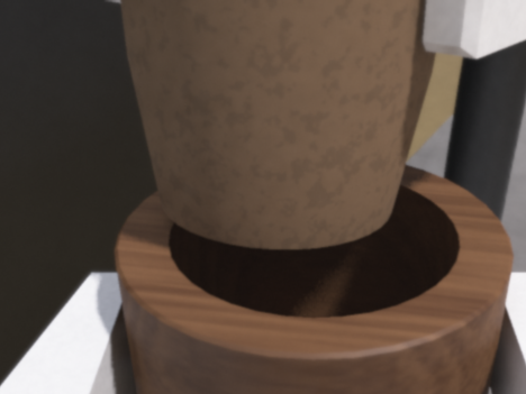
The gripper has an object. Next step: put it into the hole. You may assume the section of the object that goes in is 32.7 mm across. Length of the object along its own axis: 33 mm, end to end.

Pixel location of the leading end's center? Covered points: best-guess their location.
(277, 198)
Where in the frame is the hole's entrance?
(314, 232)
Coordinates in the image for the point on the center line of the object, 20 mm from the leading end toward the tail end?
(282, 22)
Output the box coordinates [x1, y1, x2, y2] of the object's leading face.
[160, 159, 391, 249]
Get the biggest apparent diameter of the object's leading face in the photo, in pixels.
231 px
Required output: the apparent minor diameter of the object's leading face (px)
89 px
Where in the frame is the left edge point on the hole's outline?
(169, 233)
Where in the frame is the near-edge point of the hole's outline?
(317, 317)
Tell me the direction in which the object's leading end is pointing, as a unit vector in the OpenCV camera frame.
[-0.05, 0.85, 0.52]
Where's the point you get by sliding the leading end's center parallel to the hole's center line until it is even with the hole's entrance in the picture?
(277, 210)
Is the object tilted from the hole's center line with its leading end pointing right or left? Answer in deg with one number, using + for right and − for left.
-3
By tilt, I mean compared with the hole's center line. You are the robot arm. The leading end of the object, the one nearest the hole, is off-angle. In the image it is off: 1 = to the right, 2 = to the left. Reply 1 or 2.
2
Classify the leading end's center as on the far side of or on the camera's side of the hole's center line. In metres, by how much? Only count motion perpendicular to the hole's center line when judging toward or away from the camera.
far side, 0.005 m
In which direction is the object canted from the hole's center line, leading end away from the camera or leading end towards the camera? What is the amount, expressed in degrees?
towards, 5 degrees
